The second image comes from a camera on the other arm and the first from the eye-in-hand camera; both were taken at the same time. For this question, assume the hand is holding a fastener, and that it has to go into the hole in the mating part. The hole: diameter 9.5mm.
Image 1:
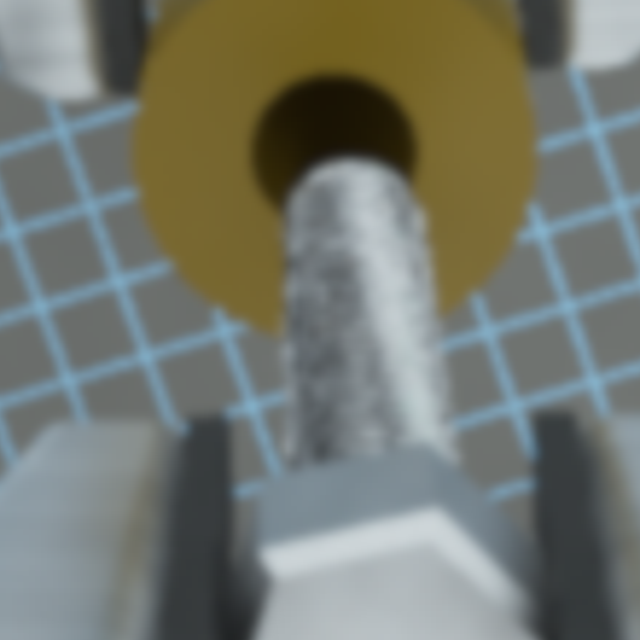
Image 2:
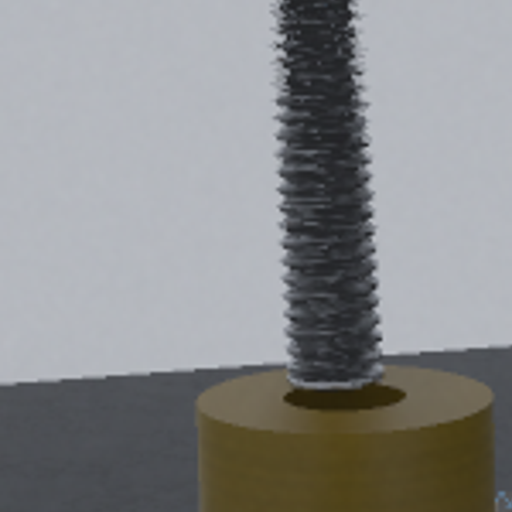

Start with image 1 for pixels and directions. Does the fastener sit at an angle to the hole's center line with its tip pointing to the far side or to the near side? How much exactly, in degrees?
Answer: 0°

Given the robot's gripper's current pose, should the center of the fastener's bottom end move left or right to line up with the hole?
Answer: left

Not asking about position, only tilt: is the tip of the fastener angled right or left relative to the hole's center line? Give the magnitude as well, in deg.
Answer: left, 1°

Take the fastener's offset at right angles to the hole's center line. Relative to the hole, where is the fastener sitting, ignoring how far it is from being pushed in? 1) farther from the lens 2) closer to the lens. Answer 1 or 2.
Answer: 1

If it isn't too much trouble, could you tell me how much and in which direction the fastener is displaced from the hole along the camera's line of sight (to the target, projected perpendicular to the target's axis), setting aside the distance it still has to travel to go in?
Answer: 4.2 mm away from the camera
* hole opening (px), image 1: (334, 153)
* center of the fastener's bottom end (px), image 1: (353, 227)
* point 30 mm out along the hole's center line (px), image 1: (332, 381)
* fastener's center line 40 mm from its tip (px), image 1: (378, 569)
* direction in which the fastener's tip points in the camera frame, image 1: [0.01, -0.15, 0.99]
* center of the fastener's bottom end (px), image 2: (335, 381)
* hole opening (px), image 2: (344, 396)
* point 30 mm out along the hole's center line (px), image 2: (334, 4)
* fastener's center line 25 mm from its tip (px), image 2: (319, 66)
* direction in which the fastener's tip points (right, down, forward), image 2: [0.05, 1.00, 0.07]
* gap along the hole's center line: 0.2 mm
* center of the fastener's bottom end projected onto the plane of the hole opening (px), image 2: (335, 384)
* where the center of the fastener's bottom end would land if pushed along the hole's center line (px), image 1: (353, 225)

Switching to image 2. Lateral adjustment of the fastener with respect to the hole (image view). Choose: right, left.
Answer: Right

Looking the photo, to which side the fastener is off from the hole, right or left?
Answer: Left
